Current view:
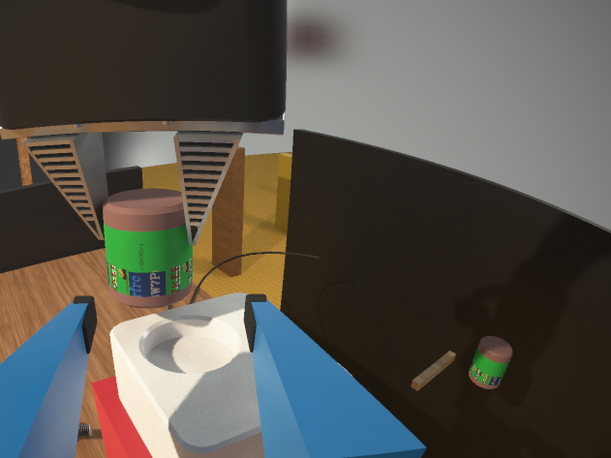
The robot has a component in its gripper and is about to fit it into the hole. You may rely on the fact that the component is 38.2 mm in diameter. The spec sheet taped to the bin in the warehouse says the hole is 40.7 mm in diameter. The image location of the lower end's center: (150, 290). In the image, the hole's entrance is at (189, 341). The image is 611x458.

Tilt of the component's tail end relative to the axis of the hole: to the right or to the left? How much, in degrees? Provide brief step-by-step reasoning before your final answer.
Lower end at (150, 290)
30 mm back along its center line: (148, 228)
If it were straight, that would be at (146, 229)
The difference has a component of 1.3 px to the right
At about 2.32 px/mm, that's 1.3 / 2.32 = 0.6 mm
Its tail end leans asin(0.6 / 30) = 1° that way, so its lower end points to the left
=> Right, 1°
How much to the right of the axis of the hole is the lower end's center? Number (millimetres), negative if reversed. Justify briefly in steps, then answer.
Lower end at (150, 290), hole at (189, 341)
Gap along the axis ≈ 11.6 mm
Pushed straight in, it lands at (152, 312)
Its miss has a component of 36.1 px to the left
Scale that way ≈ 2.23 px/mm
Offset = 36.1 / 2.23 = 16.2 mm
=> -16.2
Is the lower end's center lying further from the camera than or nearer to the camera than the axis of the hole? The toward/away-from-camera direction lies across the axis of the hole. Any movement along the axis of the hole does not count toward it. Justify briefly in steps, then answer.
Lower end at (150, 290), hole at (189, 341)
Gap along the axis ≈ 11.6 mm
Pushed straight in, it lands at (152, 312)
Its miss has a component of 31.1 px further from the camera
Scale that way ≈ 1.2 px/mm
Offset = 31.1 / 1.2 = 25.9 mm
=> Further
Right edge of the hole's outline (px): (237, 339)
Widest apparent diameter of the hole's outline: 95 px
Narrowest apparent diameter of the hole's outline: 54 px
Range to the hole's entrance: 18.6 cm
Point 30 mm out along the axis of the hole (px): (188, 277)
